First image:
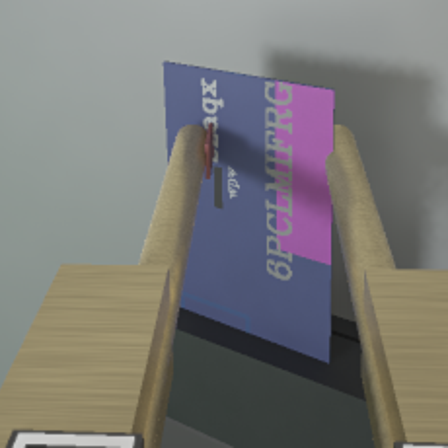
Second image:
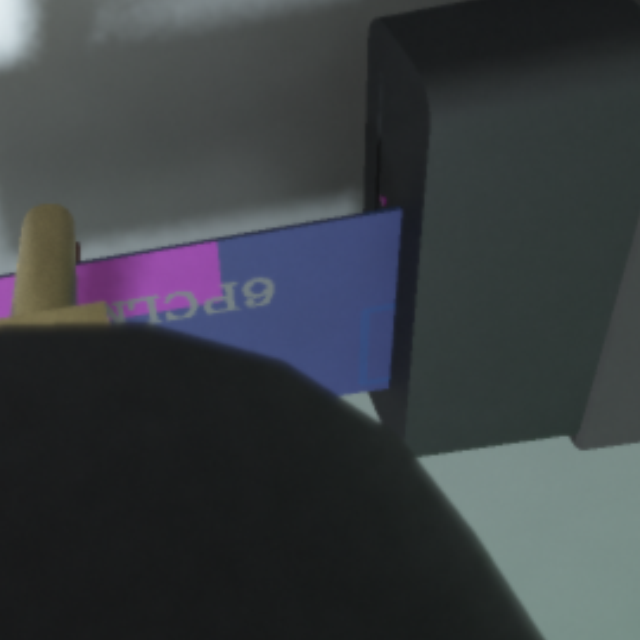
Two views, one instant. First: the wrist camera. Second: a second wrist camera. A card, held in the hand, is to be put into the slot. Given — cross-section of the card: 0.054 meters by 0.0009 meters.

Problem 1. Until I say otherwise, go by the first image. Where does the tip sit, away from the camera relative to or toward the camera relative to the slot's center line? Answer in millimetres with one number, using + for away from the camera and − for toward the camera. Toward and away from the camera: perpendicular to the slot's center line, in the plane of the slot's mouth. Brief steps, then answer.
The first image: tip at (247, 331), slot at (322, 328)
The second image: tip at (394, 305), slot at (377, 188)
Let g be the gap along the axis, d the offset away from the first image's camera, and s the offset to the right in the first image
s ≈ -23.7 mm
In the first image it looks -2.9 mm out along the axis: 0.75 g + 0.66 d + 0.05 s = -2.9
In the second image it looks 1.9 mm out along the axis: 0.96 g + 0.24 d - 0.11 s = 1.9
Solving: g = -0.1 mm, d = -2.5 mm
Answer: -2.5
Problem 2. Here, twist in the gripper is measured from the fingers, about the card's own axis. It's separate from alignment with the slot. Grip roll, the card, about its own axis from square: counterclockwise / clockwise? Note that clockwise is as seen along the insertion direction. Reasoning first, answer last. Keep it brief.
Across its tip, its midline runs from (178, 305) to (325, 361)
Square in the fingers, that would run from (166, 329) to (329, 333)
So it's rolled about 25° clockwise
Answer: Clockwise
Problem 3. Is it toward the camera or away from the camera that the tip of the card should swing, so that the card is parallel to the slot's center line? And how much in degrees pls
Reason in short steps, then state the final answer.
If it were straight, the card would be seen about 48° from end-on
It's seen about 48° from end-on
Its back end leans 48 - 48 = 0°
Answer: 0°
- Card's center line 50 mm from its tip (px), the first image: (244, 188)
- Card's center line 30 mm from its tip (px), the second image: (241, 330)
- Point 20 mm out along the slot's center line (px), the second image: (273, 206)
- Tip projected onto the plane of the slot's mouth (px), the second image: (395, 305)
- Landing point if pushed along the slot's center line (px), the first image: (247, 332)
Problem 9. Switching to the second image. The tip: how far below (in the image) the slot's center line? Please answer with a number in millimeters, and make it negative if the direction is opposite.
22.5
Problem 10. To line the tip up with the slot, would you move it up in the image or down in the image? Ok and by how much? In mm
Up, 22.5 mm
